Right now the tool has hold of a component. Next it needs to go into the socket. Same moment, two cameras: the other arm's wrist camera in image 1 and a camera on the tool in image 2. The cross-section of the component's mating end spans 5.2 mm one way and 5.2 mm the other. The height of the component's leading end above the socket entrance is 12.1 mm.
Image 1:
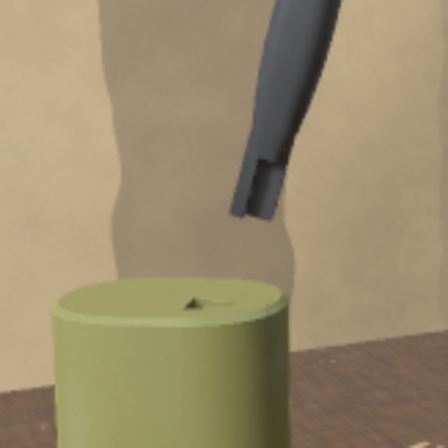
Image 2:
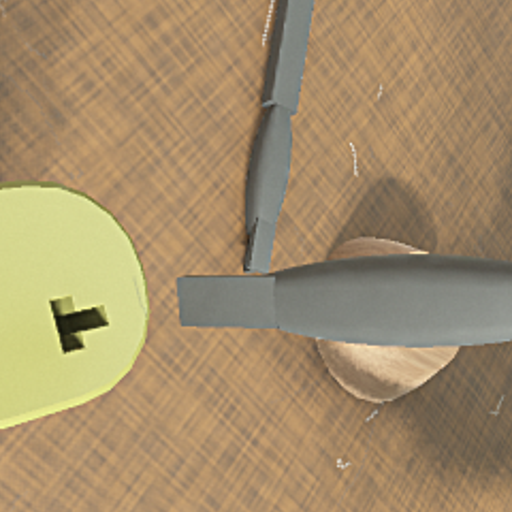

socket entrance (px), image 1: (210, 303)
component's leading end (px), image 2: (192, 298)
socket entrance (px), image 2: (82, 320)
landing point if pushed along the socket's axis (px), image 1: (255, 305)
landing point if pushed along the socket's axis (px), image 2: (132, 312)
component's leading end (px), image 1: (253, 214)
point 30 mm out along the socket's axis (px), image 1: (203, 74)
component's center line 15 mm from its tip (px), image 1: (281, 107)
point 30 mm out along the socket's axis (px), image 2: (250, 279)

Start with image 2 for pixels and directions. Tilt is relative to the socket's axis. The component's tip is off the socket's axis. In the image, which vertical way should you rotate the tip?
Down

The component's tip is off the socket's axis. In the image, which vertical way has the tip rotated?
Up
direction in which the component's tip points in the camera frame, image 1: [-0.29, 0.87, 0.40]
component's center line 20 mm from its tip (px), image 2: (361, 299)

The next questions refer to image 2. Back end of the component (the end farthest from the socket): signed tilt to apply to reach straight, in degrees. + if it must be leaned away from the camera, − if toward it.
-18°

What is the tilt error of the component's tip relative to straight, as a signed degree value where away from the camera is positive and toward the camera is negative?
-18°

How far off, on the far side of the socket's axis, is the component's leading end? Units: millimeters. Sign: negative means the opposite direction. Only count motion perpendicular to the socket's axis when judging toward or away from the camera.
6.0

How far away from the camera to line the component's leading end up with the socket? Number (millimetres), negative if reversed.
-6.0

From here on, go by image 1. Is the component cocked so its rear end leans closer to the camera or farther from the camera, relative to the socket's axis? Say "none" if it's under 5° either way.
closer

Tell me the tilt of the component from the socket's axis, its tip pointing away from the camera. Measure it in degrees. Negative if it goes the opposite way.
16

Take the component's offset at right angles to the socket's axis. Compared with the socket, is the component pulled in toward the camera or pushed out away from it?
Pulled in

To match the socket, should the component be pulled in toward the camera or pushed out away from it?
Pushed out
